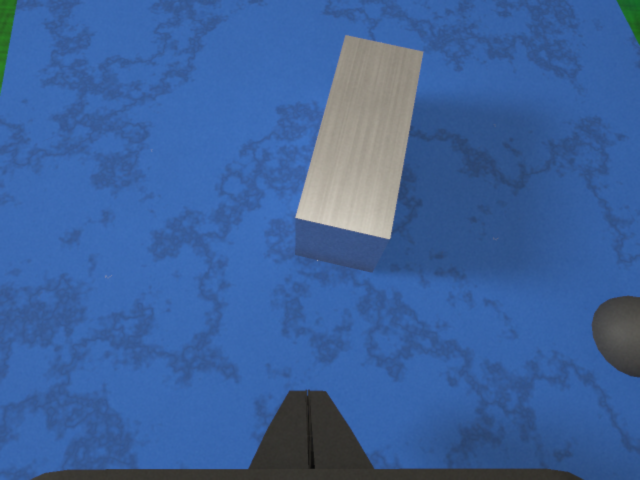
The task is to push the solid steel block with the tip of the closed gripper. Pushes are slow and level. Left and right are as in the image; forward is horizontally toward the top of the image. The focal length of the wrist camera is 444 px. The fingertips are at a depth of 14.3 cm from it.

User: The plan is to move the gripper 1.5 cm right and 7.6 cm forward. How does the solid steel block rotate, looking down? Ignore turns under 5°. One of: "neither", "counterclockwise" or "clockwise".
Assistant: neither
